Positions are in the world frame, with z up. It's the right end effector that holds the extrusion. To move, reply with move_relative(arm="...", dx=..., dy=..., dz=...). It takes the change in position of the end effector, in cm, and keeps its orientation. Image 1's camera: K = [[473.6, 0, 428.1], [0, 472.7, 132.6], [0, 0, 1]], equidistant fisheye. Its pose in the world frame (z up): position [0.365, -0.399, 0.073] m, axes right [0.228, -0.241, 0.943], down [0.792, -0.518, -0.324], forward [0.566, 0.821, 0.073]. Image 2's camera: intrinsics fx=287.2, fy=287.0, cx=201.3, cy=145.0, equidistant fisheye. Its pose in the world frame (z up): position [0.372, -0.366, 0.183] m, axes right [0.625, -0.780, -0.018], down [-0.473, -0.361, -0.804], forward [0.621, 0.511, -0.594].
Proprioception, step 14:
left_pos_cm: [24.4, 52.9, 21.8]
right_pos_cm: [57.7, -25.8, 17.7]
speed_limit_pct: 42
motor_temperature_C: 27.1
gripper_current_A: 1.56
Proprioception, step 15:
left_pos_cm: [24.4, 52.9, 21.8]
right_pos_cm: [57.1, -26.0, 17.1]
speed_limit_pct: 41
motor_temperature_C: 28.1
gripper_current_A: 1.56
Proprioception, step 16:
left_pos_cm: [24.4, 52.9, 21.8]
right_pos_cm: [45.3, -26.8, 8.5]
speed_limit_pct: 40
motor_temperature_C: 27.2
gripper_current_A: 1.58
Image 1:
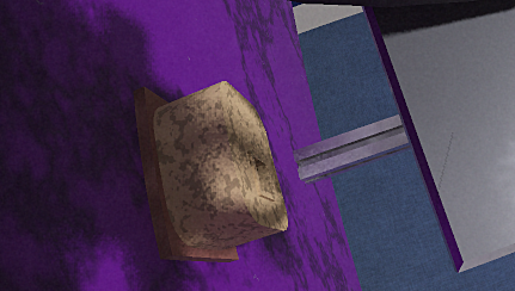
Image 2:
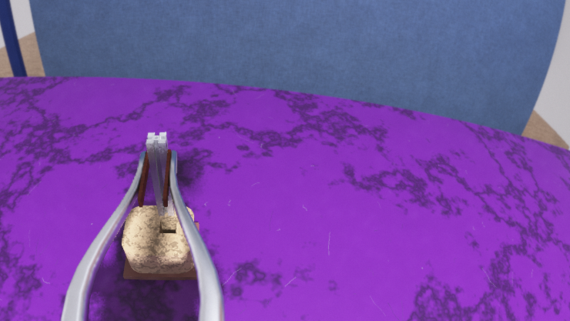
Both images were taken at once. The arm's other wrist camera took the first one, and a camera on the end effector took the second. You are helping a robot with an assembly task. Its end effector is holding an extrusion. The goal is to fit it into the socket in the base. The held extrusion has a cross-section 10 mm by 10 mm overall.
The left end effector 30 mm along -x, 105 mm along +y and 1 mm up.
move_relative(arm="left", dx=-3.0, dy=10.5, dz=0.1)

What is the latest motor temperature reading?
27.2 C
